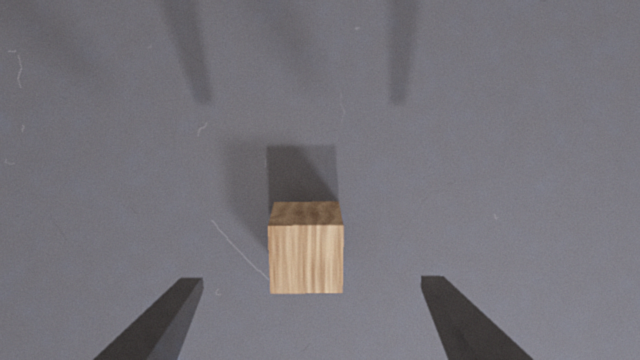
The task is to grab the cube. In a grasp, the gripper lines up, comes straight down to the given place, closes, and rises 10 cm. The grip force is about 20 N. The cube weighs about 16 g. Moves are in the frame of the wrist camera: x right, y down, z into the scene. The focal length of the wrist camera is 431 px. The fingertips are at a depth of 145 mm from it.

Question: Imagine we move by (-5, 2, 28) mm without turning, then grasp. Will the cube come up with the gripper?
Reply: No.
